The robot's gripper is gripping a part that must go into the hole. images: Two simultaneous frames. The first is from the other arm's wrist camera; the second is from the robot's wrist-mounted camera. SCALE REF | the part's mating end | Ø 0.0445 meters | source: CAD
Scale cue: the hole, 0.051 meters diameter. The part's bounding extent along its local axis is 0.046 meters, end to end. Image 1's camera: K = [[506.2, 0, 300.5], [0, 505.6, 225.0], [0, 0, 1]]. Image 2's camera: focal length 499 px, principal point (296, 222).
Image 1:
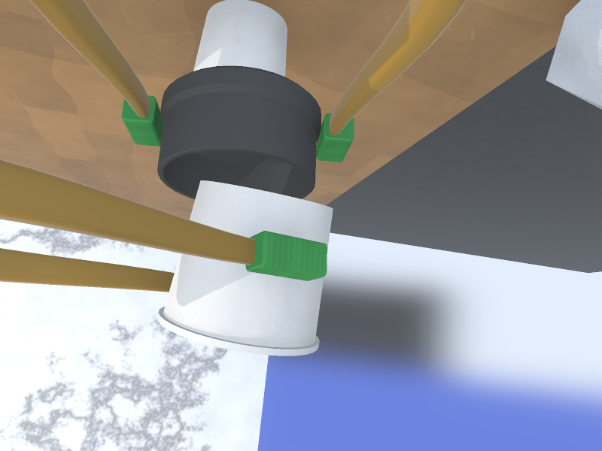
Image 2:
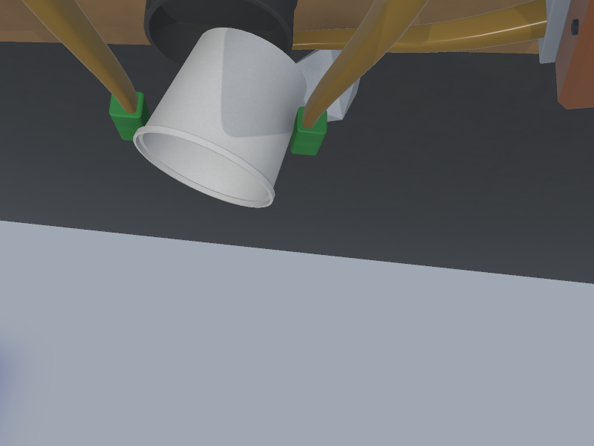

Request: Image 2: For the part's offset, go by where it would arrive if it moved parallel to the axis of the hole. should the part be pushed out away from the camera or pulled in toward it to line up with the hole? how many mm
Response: pulled in toward the camera, 4.9 mm

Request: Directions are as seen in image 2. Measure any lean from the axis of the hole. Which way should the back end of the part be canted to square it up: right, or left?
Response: It should be canted right.

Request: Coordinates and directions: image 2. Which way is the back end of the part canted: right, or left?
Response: It's canted left.

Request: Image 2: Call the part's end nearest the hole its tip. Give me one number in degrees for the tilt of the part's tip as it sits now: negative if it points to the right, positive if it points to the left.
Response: -19°

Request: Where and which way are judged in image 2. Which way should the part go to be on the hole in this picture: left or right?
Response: left
